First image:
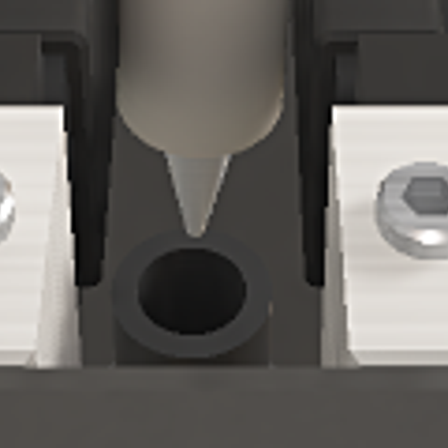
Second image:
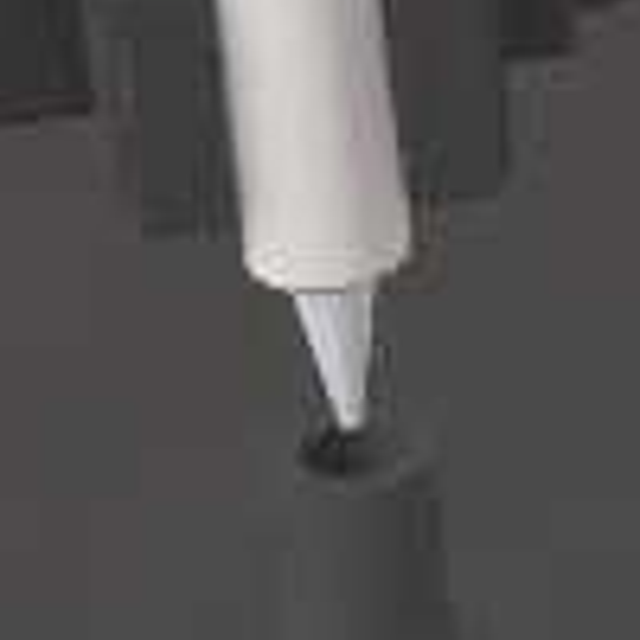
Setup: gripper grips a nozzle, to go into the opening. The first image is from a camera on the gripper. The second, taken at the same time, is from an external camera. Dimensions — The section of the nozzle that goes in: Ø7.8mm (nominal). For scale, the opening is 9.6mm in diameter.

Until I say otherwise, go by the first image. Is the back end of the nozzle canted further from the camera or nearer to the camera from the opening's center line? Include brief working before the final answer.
Tip at [195, 229]
20 mm back along its center line: [201, 65]
If it were straight, that would be at [196, 59]
The difference has a component of 5.4 px nearer to the camera
At about 8.48 px/mm, that's 5.4 / 8.48 = 0.6 mm
Its back end leans asin(0.6 / 20) = 2° that way, so its tip points further from the camera
Answer: nearer
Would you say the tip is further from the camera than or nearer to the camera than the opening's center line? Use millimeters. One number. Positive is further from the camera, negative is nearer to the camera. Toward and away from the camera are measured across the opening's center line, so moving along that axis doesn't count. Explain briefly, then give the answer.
The first image: tip at [195, 229], opening at [191, 290]
The second image: tip at [351, 425], opening at [353, 450]
Let g be the gap along the axis, d the offset away from the first image's camera, and s the offset to the right in the first image
s ≈ 0.3 mm
In the first image it looks 5.1 mm out along the axis: 0.64 g + 0.76 d = 5.1
In the second image it looks 2.1 mm out along the axis: 0.87 g - 0.49 d - 0.05 s = 2.1
Solving: g = 4.2 mm, d = 3.2 mm
Answer: 3.2
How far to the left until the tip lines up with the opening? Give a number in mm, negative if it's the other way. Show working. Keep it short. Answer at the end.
Tip at [195, 229], opening at [191, 290]
Gap along the axis ≈ 4.2 mm
Pushed straight in, it lands at [194, 262]
Its miss has a component of 2.9 px to the right
Scale that way ≈ 11.25 px/mm
Offset = 2.9 / 11.25 = 0.3 mm
Answer: 0.3
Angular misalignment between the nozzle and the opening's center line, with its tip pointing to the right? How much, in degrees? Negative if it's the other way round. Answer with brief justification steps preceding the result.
Tip at [195, 229]
20 mm back along its center line: [201, 65]
If it were straight, that would be at [196, 59]
The difference has a component of 4.5 px to the right
At about 12.25 px/mm, that's 4.5 / 12.25 = 0.4 mm
Its back end leans asin(0.4 / 20) = 1° that way, so its tip points to the left
Answer: -1
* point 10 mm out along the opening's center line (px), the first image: [192, 210]
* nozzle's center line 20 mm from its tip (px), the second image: [324, 215]
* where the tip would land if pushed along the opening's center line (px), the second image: [356, 467]
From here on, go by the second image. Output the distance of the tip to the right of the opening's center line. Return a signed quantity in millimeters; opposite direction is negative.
0.1
